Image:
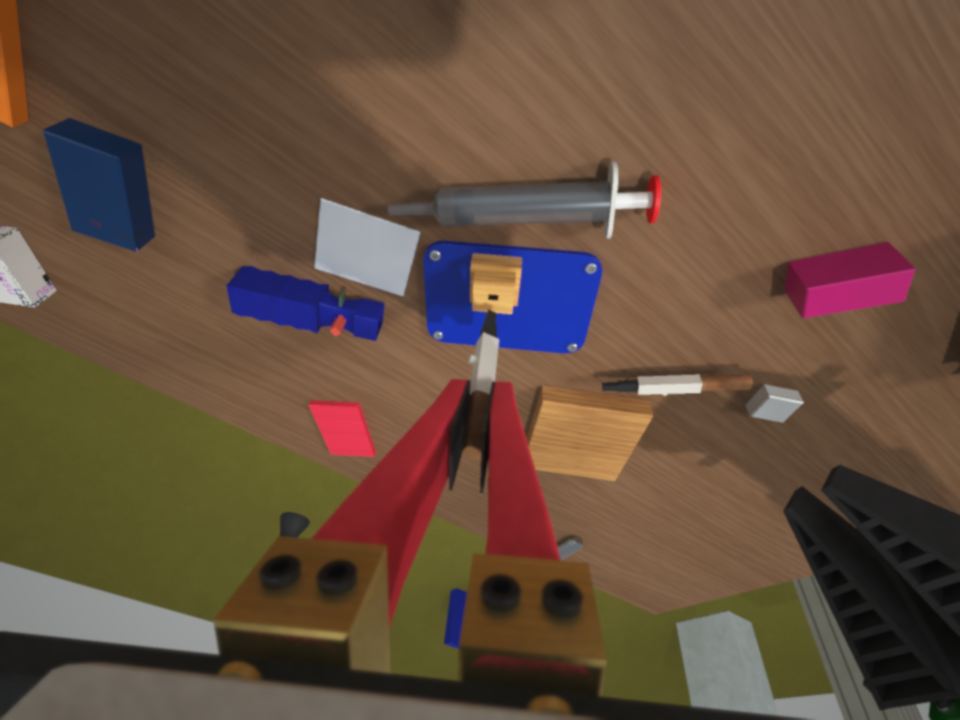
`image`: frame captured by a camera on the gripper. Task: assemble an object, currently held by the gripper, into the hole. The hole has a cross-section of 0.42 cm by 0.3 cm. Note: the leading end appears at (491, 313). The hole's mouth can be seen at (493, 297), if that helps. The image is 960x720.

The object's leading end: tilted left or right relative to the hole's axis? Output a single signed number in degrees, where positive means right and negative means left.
0

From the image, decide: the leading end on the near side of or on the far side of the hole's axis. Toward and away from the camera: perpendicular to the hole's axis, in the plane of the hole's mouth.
Far side

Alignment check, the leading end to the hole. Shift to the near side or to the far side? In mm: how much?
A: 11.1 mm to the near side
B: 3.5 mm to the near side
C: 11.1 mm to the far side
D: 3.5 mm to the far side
B

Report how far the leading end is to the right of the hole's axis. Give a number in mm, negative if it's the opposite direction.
0.0

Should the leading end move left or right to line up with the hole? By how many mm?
0.0 mm

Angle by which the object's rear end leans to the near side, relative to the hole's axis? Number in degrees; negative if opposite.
0

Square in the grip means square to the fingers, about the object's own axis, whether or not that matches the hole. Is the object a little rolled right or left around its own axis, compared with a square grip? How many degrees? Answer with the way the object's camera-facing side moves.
Can't tell exactly from this view: somewhere between 6 degrees right and 37 degrees right. I'd look again from closer, or from another side.

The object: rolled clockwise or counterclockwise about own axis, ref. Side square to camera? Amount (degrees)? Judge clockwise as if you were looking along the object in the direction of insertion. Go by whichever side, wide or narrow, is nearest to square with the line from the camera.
Can't tell exactly from this view: probably between 38 degrees clockwise and 7 degrees clockwise. I'd look again from closer, or from another side.

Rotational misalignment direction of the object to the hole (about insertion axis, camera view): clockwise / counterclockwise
clockwise

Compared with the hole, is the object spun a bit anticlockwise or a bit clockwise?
clockwise
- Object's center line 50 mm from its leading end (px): (479, 406)
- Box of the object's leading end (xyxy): [485, 308, 496, 316]
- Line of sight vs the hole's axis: 37 degrees
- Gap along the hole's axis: 5.9 mm
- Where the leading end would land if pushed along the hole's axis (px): (492, 304)
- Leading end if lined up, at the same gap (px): (492, 306)
